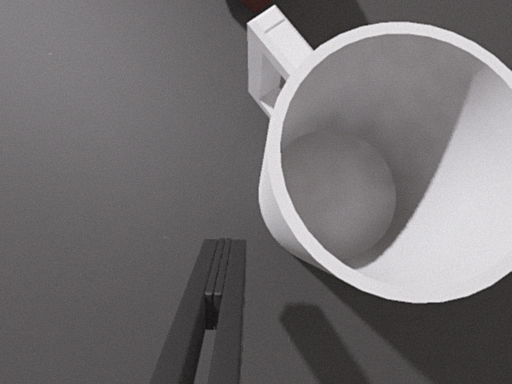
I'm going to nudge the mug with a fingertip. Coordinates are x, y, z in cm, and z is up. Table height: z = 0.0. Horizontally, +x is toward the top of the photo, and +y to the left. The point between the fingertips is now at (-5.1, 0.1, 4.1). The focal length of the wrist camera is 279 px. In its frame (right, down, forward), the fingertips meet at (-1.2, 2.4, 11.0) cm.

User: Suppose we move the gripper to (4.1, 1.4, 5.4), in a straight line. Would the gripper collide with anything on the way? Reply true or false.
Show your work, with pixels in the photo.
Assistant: Path of the gripper's tip: (225, 251) to (193, 17)
Height above the table: 4.1 cm to 5.4 cm
Nothing is in the way.
Answer: false

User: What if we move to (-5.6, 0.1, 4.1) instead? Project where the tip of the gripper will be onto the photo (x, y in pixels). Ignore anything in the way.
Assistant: (225, 262)

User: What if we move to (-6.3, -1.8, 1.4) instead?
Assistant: (269, 272)

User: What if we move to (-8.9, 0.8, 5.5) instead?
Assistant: (197, 373)

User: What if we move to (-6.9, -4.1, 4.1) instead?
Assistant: (332, 298)

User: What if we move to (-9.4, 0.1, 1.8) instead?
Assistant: (228, 344)

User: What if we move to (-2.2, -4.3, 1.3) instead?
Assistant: (317, 189)

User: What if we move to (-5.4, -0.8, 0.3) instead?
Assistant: (248, 251)

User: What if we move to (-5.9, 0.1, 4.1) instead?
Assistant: (225, 272)
